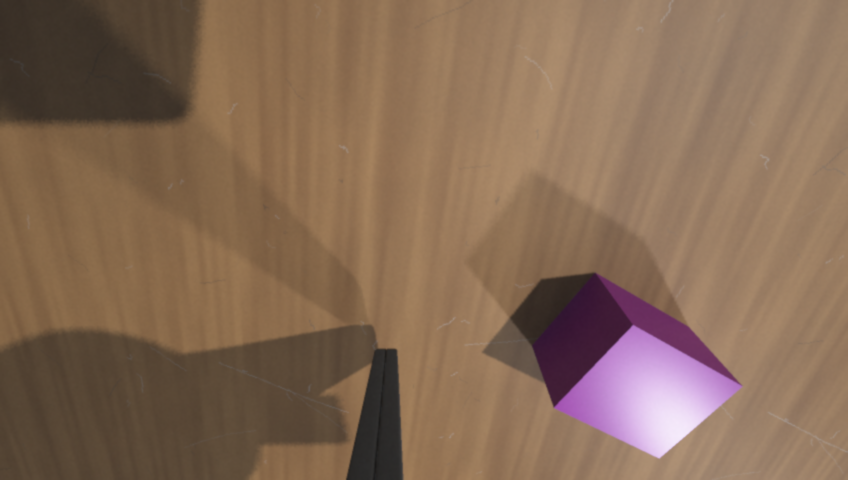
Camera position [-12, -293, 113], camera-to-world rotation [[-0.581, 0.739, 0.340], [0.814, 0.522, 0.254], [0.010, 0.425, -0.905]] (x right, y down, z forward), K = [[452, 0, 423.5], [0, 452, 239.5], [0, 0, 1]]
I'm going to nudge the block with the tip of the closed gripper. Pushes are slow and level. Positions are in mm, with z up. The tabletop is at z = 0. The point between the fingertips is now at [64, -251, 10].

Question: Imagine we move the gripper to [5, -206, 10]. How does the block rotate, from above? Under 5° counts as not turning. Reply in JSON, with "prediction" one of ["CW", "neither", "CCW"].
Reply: {"prediction": "CW"}

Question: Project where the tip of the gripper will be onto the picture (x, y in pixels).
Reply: [650, 294]

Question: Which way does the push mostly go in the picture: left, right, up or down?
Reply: right
